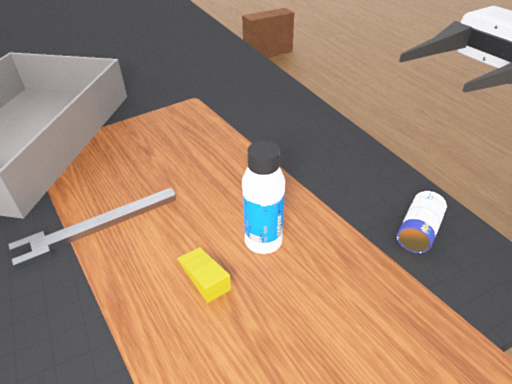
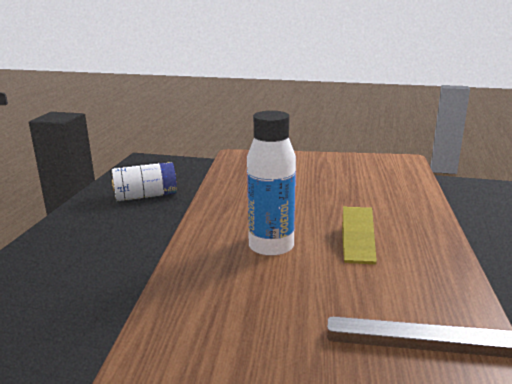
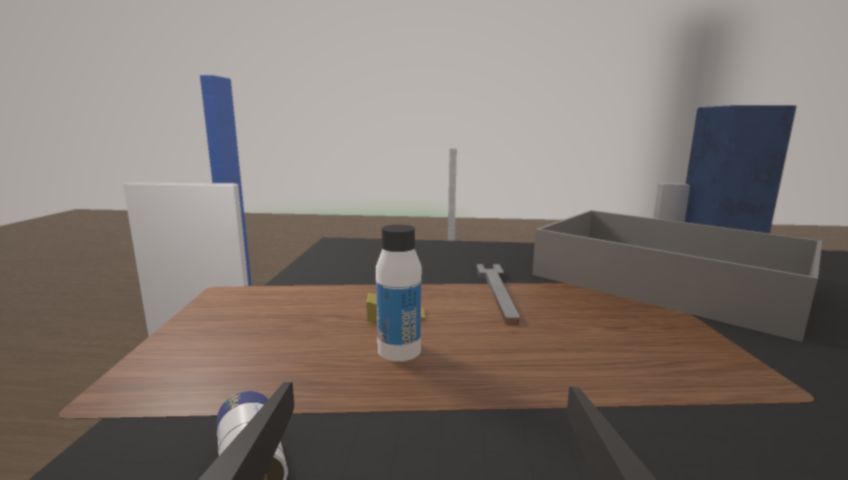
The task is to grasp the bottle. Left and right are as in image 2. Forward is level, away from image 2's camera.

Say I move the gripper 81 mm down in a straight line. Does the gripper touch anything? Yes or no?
No
